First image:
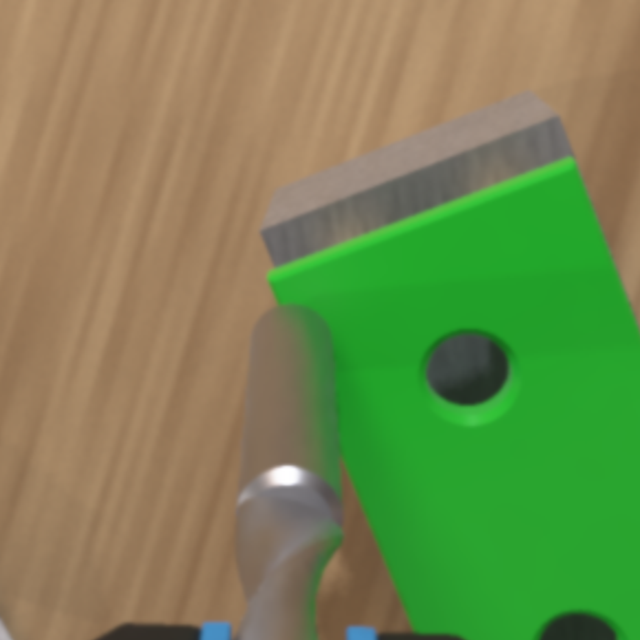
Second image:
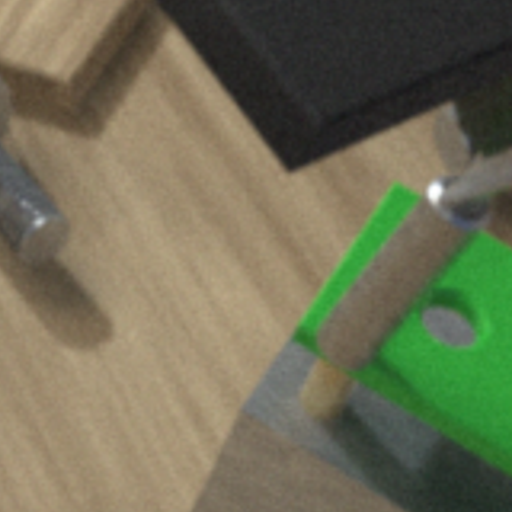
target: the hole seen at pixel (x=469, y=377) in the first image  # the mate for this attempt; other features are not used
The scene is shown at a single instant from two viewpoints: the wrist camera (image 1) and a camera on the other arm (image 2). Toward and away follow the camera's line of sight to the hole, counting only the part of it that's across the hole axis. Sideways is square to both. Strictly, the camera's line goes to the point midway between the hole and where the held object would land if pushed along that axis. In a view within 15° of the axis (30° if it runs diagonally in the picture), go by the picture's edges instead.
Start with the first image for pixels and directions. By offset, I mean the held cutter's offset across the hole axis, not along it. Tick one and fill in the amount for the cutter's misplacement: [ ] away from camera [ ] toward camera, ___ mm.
Toward camera, 4 mm
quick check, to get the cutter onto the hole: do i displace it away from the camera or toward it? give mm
away from the camera, 4 mm
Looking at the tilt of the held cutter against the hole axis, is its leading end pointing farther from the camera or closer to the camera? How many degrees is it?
Closer, 7°
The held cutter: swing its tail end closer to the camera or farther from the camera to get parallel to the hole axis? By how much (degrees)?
Closer, 7°
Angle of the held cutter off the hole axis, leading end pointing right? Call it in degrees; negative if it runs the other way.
-3
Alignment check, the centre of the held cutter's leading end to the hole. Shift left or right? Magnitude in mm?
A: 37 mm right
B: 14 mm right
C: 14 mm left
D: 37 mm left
B
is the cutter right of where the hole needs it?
no
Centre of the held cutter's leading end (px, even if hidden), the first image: (291, 338)
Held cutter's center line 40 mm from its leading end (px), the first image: (288, 623)
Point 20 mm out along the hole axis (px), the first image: (490, 466)
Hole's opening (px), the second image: (454, 317)
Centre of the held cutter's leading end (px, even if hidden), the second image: (342, 346)
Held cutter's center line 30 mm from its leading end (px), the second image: (468, 193)
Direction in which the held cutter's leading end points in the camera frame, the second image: [-0.27, 0.62, 0.74]
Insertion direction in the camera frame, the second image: [-0.16, 0.69, 0.71]
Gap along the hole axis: 0 mm
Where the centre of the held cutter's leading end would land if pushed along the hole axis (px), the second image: (341, 349)
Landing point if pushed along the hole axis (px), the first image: (291, 337)
